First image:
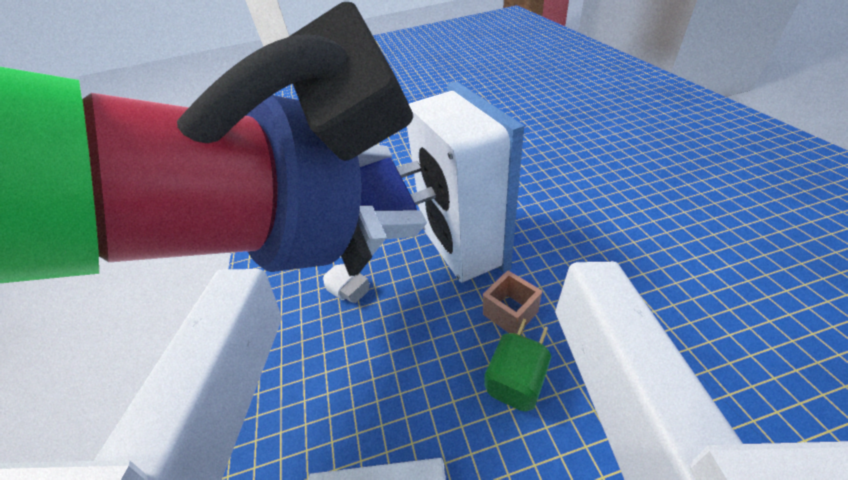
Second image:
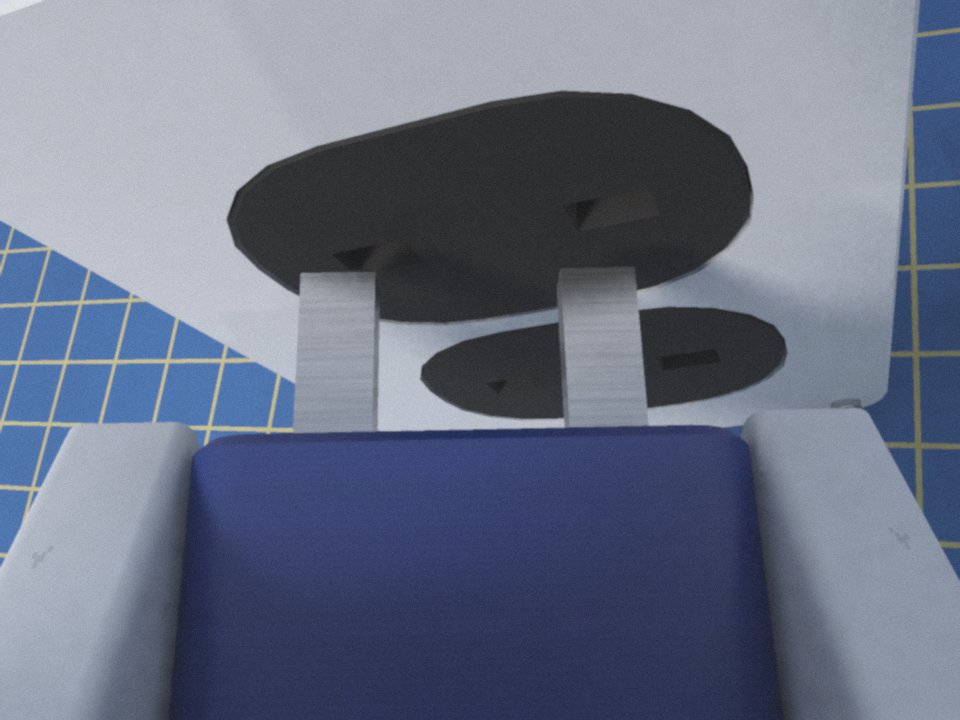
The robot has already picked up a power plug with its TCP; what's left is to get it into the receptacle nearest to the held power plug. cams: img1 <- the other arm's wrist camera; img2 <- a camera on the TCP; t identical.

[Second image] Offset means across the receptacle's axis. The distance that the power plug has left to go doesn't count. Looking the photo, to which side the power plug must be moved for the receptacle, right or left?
Right
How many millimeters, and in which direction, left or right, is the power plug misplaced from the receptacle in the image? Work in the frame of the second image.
2 mm, left
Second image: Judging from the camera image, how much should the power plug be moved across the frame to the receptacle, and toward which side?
2 mm toward the right
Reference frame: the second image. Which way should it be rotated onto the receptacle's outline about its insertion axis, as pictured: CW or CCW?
CCW
